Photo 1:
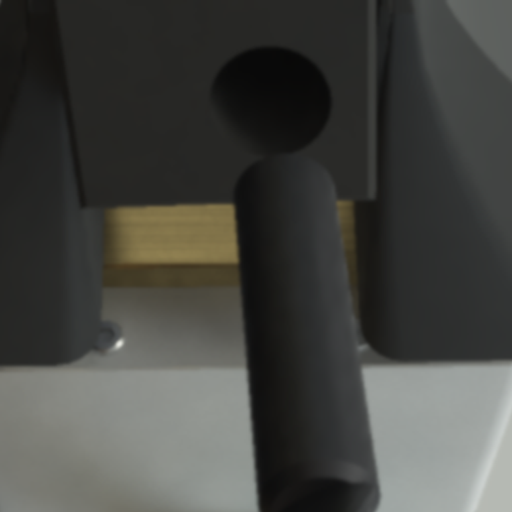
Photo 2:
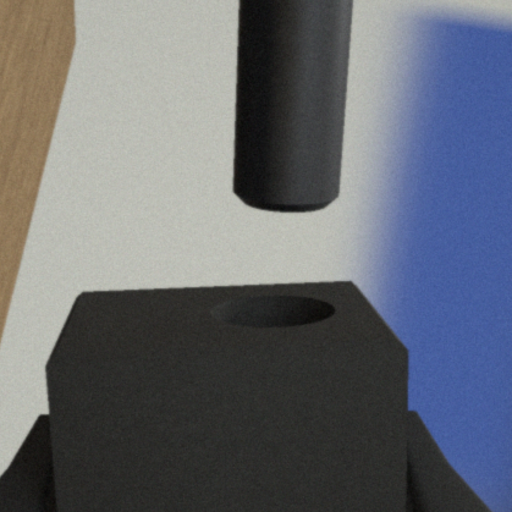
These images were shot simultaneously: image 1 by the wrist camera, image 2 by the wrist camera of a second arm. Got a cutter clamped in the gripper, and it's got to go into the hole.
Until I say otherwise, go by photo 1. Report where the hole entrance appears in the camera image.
(270, 103)
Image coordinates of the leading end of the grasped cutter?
(283, 189)
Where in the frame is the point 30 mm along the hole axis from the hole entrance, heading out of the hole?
(272, 283)
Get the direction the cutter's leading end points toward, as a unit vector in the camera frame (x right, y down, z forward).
[-0.09, -0.75, 0.65]
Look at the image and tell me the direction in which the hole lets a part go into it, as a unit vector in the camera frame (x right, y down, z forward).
[-0.03, -0.69, 0.72]
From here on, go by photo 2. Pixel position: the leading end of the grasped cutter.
(285, 202)
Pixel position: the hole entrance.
(272, 310)
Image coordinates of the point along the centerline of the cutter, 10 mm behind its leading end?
(291, 88)
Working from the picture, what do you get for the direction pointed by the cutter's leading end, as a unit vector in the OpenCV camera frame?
[-0.03, 0.94, 0.34]
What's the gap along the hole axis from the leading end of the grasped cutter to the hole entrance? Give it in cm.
1.08 cm
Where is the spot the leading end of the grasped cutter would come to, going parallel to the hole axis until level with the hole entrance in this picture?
(286, 318)
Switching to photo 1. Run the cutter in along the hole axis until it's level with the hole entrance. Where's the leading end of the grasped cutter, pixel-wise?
(282, 130)
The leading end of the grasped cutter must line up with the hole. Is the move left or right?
Left
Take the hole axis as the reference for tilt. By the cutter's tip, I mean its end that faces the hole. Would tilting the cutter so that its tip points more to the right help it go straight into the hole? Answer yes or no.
yes
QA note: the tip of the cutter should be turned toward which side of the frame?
Right
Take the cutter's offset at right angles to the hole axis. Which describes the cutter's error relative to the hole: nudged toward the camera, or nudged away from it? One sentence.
It's nudged away from the camera.
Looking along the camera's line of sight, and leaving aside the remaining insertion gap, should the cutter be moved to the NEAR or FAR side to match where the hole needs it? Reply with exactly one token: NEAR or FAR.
NEAR
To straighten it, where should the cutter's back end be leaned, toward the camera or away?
It should be leaned toward the camera.
